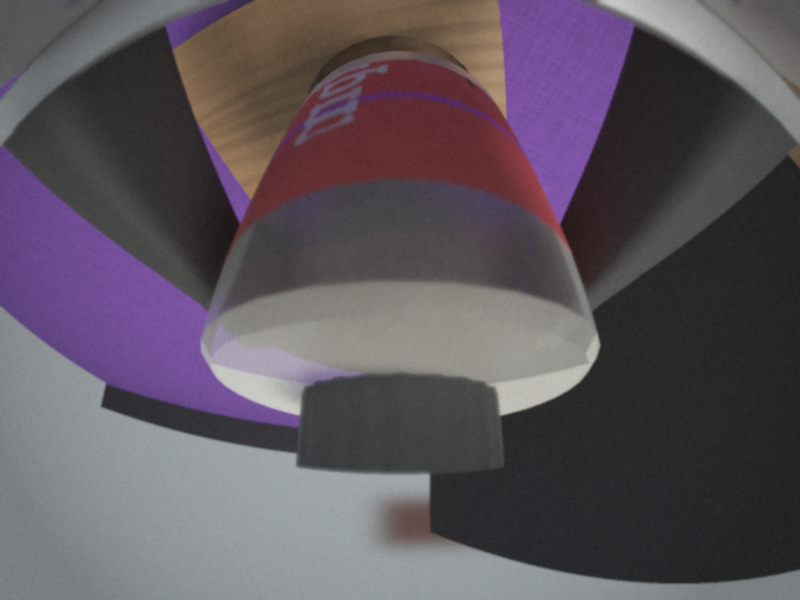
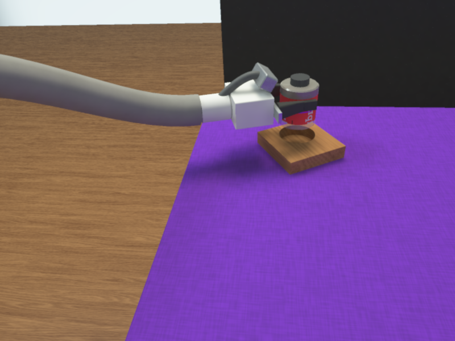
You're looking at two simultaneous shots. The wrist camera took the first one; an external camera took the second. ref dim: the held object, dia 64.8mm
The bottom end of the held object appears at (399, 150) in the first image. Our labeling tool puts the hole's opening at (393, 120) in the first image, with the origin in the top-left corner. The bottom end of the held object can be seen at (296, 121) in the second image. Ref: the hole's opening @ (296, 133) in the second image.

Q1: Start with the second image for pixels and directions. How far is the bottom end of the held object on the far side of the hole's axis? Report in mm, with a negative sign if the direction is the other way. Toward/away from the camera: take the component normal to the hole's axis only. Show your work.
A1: The second image: leading end at (296, 121), hole at (296, 133)
The first image: leading end at (399, 150), hole at (393, 120)
Let g be the gap along the axis, d the offset away from the second image's camera, and s the offset to the right in the second image
s ≈ -2.2 mm
In the second image it looks 21.9 mm out along the axis: 0.87 g + 0.5 d = 21.9
In the first image it looks 2.3 mm across the axis (right is positive): 0.94 d - 0.34 s = 2.3
Solving: g = 24.2 mm, d = 1.7 mm
=> 1.7
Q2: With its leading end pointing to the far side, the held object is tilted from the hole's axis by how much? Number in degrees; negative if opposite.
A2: 0
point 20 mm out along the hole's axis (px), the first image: (392, 146)
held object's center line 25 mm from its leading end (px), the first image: (399, 201)
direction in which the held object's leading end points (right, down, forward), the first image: [0.00, -0.86, 0.51]
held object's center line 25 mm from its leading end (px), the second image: (297, 109)
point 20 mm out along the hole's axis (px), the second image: (297, 124)
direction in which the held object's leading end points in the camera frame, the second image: [0.04, 0.81, 0.59]
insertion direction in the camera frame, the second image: [0.04, 0.81, 0.59]
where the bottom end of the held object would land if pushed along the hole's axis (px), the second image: (295, 133)
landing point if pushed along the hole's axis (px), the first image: (399, 117)
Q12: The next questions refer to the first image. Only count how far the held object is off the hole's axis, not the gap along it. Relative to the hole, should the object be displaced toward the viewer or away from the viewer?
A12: Away from the viewer
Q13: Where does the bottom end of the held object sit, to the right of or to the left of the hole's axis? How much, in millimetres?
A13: 2.4 mm right
